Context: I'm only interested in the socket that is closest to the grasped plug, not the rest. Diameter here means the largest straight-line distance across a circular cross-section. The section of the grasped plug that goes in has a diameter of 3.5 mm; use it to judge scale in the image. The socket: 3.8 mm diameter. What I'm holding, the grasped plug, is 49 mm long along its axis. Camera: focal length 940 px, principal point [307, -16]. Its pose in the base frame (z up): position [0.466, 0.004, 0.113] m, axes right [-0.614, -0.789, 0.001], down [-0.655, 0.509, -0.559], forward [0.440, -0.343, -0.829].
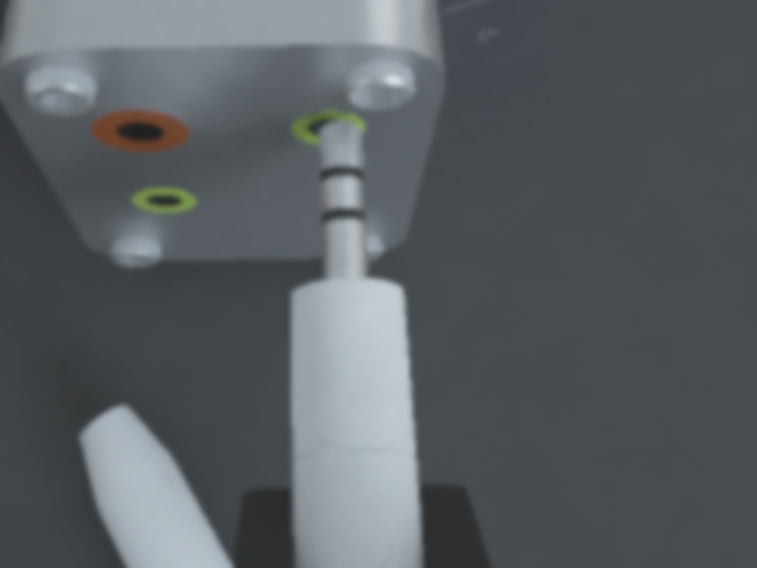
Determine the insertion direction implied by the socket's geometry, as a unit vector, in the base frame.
[0.80, -0.60, 0.00]
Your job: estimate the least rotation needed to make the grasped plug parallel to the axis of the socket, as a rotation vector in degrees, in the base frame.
[0, 0, 0]
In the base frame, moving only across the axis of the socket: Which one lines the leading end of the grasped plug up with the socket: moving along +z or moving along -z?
-z
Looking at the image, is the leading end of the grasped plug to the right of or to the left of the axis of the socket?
right
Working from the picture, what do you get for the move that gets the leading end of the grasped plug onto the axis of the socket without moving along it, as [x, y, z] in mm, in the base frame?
[0.5, 0.7, -2.9]
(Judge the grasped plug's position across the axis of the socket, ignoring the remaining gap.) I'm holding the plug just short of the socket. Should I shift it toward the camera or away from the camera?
I should shift it away from the camera.
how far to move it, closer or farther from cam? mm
farther, 3 mm
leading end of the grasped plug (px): [339, 126]
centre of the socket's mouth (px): [327, 128]
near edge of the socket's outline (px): [327, 118]
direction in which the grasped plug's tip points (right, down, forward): [-0.02, -0.83, 0.56]
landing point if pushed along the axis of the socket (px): [339, 113]
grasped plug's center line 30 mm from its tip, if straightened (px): [357, 539]
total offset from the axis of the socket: 3 mm
